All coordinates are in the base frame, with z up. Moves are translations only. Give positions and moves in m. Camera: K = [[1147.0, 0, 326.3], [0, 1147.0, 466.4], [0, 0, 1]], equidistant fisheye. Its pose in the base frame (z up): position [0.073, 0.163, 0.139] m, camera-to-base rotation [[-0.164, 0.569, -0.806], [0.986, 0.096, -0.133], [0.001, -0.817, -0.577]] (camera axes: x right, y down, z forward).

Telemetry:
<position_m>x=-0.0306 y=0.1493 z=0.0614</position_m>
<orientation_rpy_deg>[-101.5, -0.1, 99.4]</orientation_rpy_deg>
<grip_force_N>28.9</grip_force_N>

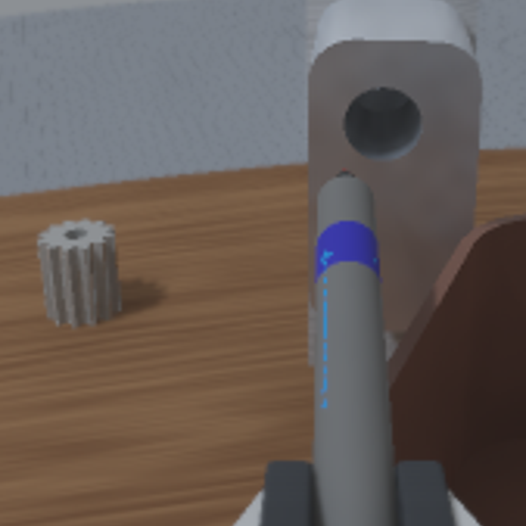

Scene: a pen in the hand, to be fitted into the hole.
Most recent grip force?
28.9 N

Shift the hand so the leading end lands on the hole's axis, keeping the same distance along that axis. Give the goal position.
x=-0.0314 y=0.1558 z=0.0657
